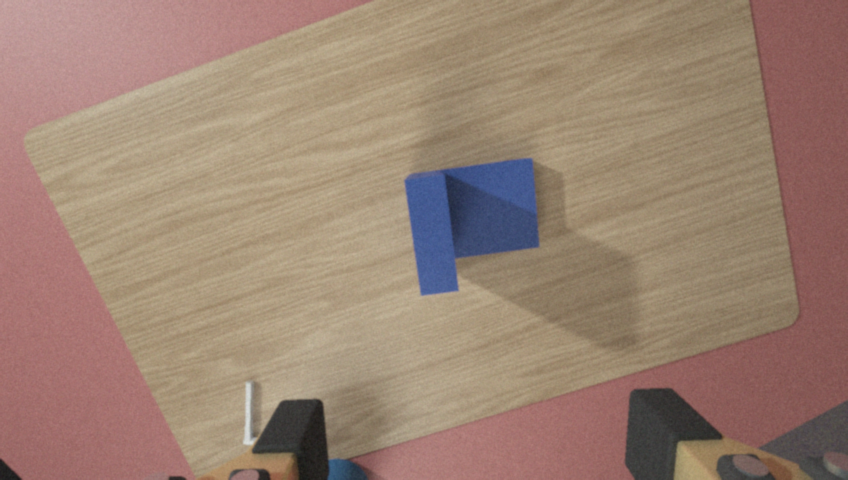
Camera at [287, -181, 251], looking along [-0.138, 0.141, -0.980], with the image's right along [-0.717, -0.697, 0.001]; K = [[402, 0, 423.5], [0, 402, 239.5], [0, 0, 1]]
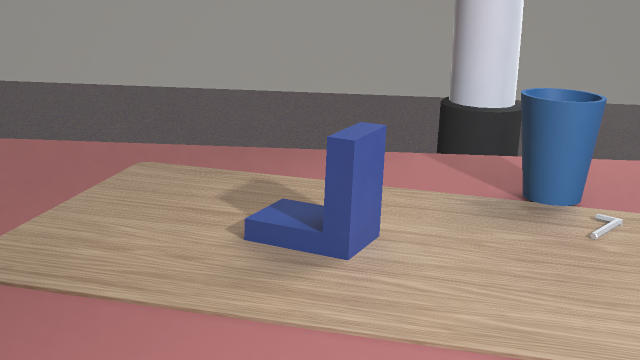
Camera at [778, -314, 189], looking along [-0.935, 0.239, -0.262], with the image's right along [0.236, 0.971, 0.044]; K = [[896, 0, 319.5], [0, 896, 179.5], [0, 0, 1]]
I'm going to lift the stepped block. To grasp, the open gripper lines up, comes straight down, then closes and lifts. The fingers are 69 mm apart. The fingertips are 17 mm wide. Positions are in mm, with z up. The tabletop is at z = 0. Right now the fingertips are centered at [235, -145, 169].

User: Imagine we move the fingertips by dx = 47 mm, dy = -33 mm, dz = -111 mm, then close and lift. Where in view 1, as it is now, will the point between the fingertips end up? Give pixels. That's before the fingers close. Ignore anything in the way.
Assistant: [426, 171]

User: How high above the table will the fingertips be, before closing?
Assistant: 58 mm

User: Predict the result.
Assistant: It's held firmly, and lifts cleanly.
